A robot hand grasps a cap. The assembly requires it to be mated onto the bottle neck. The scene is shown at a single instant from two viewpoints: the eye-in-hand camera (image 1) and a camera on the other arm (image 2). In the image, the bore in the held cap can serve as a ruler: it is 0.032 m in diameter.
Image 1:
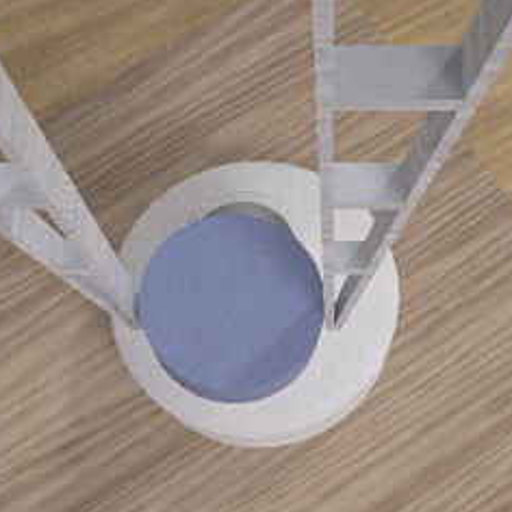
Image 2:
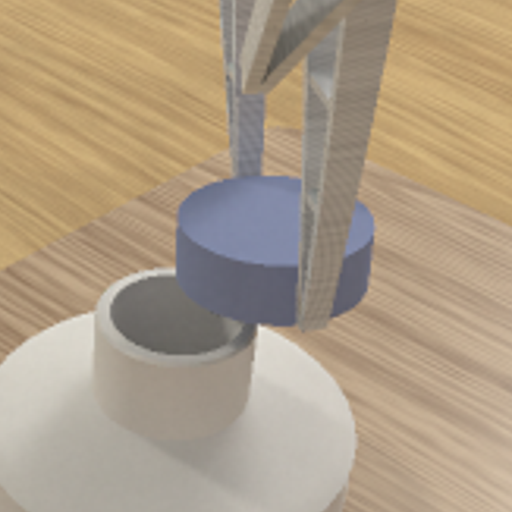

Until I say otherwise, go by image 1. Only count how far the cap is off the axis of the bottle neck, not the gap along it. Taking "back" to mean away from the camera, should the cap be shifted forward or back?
back

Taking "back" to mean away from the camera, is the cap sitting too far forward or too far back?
too far forward

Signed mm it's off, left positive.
6.4 mm

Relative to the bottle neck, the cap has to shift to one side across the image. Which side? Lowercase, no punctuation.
right

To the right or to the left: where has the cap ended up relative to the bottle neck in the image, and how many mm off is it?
To the left, 6.4 mm

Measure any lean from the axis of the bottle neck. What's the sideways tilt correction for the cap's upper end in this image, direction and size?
Left, 6°
